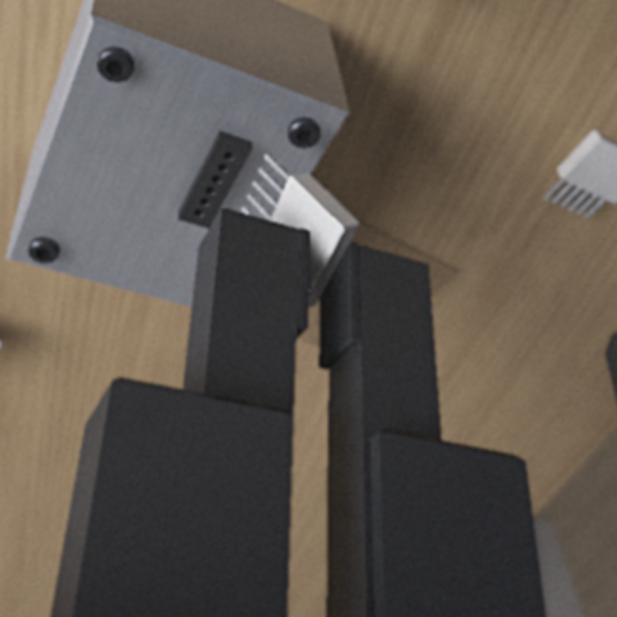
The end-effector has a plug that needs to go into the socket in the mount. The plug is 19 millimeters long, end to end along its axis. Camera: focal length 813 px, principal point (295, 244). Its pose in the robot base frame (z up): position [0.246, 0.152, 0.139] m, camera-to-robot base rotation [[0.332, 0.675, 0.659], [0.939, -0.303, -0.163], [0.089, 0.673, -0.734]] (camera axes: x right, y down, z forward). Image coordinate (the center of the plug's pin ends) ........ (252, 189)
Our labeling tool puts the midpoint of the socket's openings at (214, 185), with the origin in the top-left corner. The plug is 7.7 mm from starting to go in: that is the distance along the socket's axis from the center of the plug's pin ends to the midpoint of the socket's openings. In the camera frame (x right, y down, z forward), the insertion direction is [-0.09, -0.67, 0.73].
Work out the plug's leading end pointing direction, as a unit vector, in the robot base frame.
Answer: [-0.33, -0.45, -0.83]
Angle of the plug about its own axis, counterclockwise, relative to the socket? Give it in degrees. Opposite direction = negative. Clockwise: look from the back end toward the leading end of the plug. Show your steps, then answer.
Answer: Across its leading end, its midline runs from (238, 222) to (267, 154)
Matched to the socket, that would run from (236, 223) to (269, 153)
So it's rolled about 3° counterclockwise
=> 3
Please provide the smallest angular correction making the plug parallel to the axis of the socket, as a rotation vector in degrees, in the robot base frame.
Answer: [28, -20, 0]
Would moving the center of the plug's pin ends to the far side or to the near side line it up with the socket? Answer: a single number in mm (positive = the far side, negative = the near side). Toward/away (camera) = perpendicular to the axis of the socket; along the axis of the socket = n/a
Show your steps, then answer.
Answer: Leading end at (252, 189), socket at (214, 185)
Gap along the axis ≈ 7.7 mm
Pushed straight in, it lands at (249, 159)
Its miss has a component of 23.9 px to the near side
Scale that way ≈ 4.92 px/mm
Offset = 23.9 / 4.92 = 4.9 mm
=> 4.9
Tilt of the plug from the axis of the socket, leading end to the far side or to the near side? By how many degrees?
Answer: 10° to the near side
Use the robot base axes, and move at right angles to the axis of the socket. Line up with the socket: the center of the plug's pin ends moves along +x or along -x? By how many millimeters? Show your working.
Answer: Move right ≈ -6.0 mm, along [0.34, 0.94, 0.00]
Move to the far side ≈ 4.9 mm, along [0.94, -0.34, 0.00]
x: -6.0 × 0.34 + 4.9 × 0.94 = 2.6 mm
=> 2.6 mm +x
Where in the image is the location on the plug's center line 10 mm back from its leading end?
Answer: (291, 230)
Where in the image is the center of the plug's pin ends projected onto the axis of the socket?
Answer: (214, 215)
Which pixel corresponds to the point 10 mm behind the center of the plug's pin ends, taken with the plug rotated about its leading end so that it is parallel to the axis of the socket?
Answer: (255, 232)
